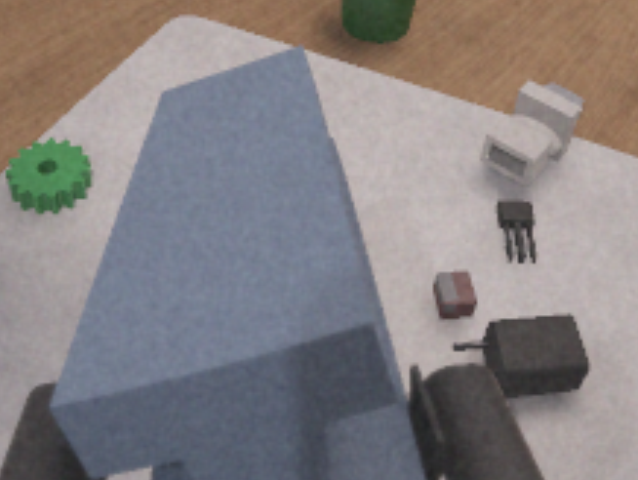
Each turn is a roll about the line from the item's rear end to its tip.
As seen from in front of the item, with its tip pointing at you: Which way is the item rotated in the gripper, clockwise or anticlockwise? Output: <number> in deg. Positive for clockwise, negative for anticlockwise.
17
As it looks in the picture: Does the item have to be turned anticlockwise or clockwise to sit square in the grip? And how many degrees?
17 deg clockwise
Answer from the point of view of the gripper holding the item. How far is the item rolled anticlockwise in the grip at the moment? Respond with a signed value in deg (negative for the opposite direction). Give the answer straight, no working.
17
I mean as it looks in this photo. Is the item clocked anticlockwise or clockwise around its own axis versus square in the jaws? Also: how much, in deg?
17 deg anticlockwise
